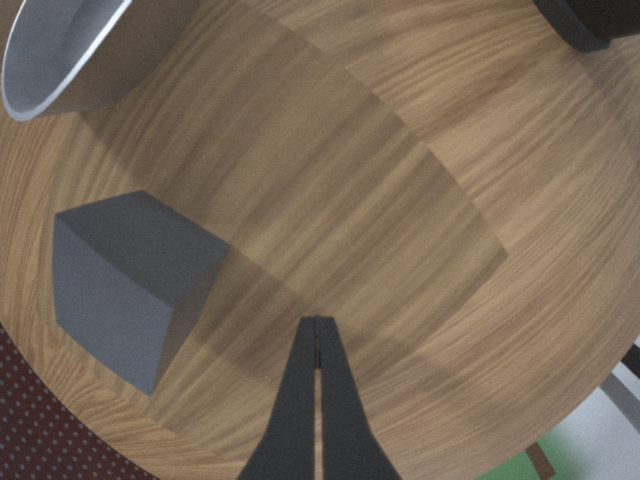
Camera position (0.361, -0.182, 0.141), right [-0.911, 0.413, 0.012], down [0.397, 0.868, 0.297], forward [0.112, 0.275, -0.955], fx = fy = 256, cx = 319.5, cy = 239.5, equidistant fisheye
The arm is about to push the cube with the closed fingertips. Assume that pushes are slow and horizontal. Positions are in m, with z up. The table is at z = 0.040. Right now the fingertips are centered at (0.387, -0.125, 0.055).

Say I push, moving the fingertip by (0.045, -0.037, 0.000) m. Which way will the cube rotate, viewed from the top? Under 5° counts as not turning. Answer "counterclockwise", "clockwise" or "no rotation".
no rotation
